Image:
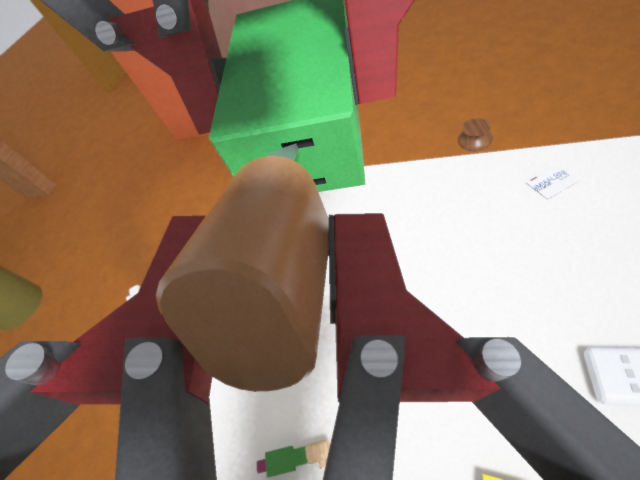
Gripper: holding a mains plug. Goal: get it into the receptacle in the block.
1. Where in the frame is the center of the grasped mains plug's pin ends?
[295, 176]
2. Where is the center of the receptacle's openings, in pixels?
[305, 164]
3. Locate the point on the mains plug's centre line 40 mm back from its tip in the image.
[252, 297]
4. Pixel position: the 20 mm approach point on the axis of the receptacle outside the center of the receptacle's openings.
[303, 238]
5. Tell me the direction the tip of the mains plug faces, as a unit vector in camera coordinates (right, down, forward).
[0.09, -0.55, 0.83]
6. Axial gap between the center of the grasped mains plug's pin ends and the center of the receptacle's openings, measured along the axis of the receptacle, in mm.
3.2 mm
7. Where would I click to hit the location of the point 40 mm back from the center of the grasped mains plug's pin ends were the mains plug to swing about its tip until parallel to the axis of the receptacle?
[288, 357]
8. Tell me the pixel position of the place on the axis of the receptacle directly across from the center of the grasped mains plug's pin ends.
[304, 175]
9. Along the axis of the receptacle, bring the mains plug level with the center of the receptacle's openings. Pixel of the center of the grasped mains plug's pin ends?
[295, 166]
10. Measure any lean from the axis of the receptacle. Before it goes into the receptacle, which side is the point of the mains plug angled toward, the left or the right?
It's angled toward the right.
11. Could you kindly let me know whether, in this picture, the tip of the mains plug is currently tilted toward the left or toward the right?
The tip is tilted toward the right.
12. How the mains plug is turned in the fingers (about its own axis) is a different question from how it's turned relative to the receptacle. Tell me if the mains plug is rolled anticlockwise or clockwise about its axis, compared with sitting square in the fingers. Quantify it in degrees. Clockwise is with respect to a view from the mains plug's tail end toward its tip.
anticlockwise, 18.8°
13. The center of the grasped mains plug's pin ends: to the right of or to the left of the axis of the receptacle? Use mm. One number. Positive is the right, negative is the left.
-2.1
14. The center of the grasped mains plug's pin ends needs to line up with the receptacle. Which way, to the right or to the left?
right
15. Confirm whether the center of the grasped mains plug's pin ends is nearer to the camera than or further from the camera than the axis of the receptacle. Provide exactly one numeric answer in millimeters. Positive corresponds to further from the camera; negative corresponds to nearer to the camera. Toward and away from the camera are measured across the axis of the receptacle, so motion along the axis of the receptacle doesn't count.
0.6
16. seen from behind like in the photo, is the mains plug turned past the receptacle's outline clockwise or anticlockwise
anticlockwise
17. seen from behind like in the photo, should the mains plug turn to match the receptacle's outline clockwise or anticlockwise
clockwise
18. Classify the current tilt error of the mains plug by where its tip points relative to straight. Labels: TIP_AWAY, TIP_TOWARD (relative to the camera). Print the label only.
TIP_AWAY
